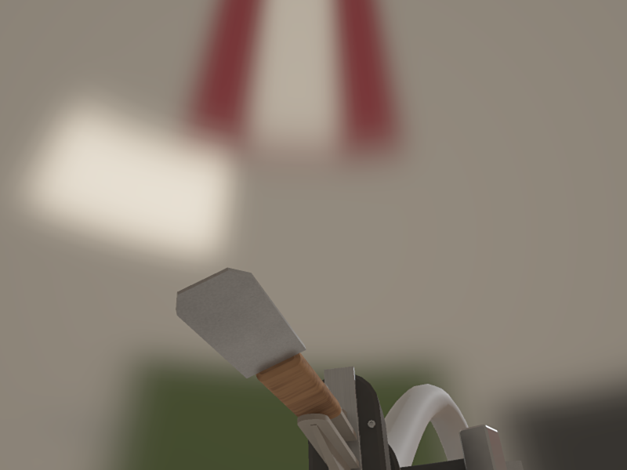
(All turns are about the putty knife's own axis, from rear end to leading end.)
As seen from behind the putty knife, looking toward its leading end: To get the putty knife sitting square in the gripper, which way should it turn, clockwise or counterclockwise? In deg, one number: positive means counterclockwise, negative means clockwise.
19
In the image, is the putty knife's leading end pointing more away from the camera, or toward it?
Toward
